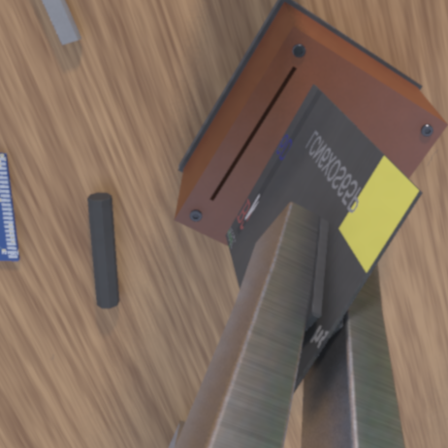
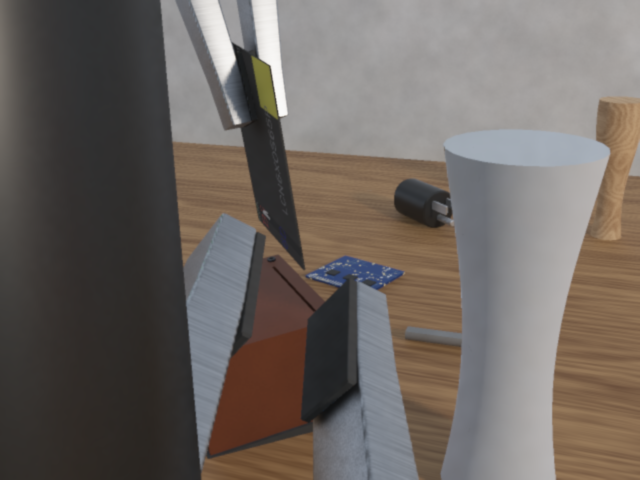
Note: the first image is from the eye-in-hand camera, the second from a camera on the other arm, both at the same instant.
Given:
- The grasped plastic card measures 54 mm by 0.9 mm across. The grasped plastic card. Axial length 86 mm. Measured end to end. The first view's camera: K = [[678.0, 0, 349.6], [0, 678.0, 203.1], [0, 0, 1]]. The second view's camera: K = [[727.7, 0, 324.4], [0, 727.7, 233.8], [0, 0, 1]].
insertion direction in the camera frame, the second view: [0.09, 0.92, 0.37]
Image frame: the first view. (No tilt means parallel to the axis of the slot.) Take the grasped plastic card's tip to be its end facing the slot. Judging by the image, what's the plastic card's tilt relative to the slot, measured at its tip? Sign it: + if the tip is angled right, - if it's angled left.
-8°
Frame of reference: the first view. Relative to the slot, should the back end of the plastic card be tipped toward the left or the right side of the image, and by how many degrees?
Toward the left side, 8 degrees
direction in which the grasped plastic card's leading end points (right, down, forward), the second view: [0.13, 0.86, 0.49]
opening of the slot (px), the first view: x=251, y=136
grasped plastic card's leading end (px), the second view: x=280, y=243
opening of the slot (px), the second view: x=292, y=287
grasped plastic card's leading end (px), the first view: x=269, y=162
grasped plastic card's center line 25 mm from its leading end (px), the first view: x=284, y=192
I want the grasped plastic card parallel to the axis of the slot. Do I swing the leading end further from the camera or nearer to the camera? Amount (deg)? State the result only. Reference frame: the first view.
2 degrees nearer
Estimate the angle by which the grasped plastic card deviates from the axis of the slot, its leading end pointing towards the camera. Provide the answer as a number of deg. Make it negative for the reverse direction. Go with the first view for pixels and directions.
-2
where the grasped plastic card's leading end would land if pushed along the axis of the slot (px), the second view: x=286, y=291
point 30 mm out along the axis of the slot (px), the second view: x=285, y=226
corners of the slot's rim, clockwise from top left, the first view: x=291, y=68, x=295, y=70, x=214, y=199, x=210, y=197
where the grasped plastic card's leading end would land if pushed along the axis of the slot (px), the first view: x=266, y=134
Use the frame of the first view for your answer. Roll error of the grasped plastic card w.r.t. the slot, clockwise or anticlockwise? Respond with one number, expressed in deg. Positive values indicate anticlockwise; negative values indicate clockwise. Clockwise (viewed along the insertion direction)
+1
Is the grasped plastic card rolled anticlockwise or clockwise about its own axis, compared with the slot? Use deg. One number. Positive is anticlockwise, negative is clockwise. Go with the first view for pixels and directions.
+1
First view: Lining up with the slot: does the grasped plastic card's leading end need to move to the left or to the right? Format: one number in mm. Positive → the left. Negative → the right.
+4.9
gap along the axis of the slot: 23.9 mm
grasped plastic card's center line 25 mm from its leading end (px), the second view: x=271, y=192
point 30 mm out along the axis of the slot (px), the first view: x=253, y=171
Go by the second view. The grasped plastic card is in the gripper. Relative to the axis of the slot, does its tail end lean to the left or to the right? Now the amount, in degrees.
3 degrees left
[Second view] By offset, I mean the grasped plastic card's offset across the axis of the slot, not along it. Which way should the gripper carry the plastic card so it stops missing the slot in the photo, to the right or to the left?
It should carry it to the right.
